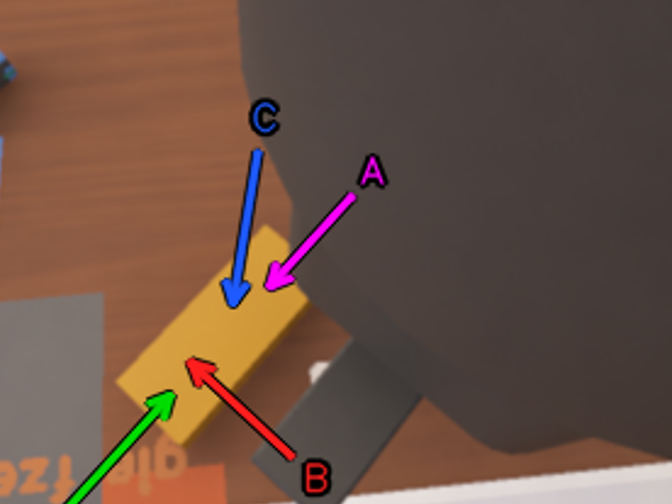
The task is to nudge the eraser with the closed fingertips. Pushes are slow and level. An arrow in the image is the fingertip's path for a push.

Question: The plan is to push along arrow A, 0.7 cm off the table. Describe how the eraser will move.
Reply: It slides along with almost no turn.
